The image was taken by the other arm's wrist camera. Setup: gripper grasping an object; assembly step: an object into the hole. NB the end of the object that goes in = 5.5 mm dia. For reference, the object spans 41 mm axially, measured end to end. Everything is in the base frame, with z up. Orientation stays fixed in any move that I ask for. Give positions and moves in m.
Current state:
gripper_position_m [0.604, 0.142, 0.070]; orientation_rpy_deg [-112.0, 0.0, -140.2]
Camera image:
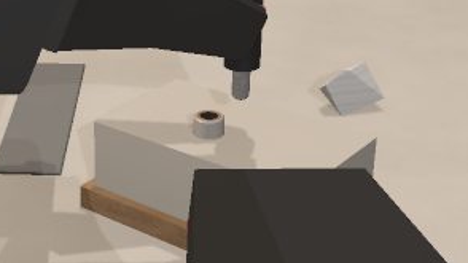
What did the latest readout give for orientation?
[-112.0, 0.0, -140.2]
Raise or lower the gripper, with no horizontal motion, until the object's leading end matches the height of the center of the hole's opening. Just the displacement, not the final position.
[0.000, 0.000, -0.007]
